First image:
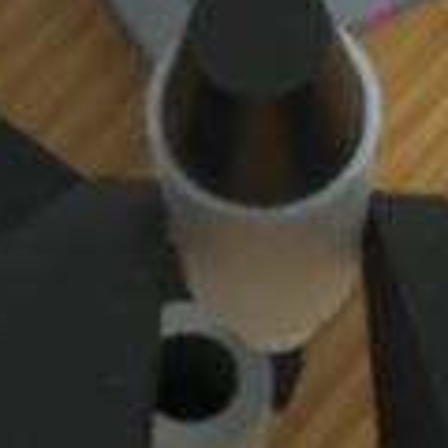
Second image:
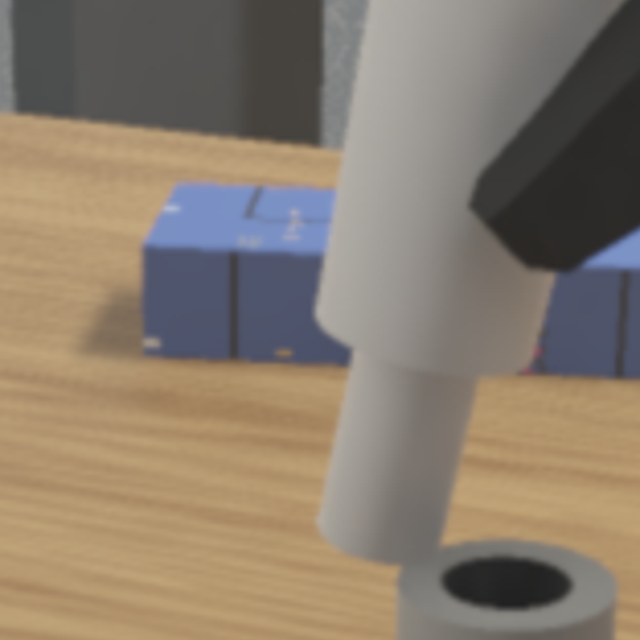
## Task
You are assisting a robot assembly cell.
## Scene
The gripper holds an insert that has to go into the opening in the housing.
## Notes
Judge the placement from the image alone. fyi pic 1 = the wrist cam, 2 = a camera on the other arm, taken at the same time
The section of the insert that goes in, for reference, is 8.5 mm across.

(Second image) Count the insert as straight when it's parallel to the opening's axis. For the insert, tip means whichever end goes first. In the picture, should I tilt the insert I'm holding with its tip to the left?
No
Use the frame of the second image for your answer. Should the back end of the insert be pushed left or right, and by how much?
Left, 11°
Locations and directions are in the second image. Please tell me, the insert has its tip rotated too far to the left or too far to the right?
Too far to the left.
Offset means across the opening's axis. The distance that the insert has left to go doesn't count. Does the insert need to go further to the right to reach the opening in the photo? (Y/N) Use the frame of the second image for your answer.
Y
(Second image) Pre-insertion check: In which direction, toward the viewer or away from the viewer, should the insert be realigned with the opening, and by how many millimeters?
Toward the viewer, 4.7 mm
